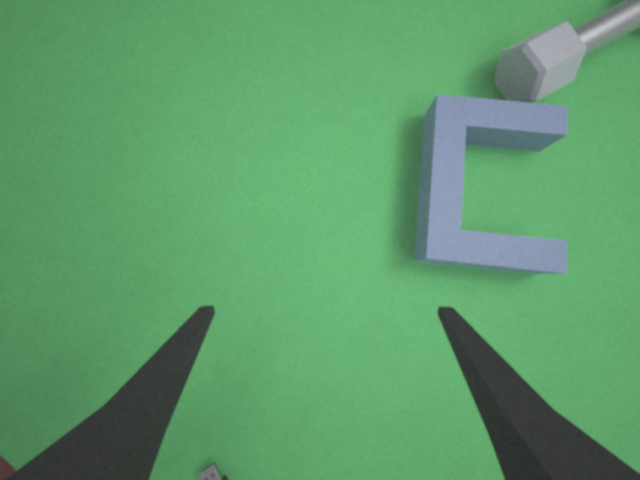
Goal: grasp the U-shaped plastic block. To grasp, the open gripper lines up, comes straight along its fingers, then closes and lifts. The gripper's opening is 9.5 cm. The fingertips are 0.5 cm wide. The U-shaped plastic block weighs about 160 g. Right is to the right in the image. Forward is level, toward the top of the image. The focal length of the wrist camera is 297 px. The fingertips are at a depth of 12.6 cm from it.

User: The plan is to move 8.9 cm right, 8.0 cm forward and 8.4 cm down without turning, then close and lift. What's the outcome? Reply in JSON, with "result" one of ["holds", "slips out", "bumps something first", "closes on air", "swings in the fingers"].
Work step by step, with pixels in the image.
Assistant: Open fingertips: (381, 186) and (511, 186)
Their height above the table: 2.4 cm
Way in: clear.
The fingers overlap it by 0.8 cm from their tips.
Width at the pads: 2.3 cm
Once gripped, the pads press on it about 5° from head-on.
Weight: about 160 g
Center of mass: (474, 184)
The pads can hold that.
Answer: {"result": "holds"}

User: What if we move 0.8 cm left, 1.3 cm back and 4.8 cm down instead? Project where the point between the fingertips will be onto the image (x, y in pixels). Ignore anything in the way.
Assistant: (312, 324)

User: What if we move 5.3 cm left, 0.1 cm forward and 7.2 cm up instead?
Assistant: (43, 342)

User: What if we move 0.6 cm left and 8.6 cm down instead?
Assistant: (316, 297)

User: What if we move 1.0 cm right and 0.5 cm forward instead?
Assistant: (347, 298)
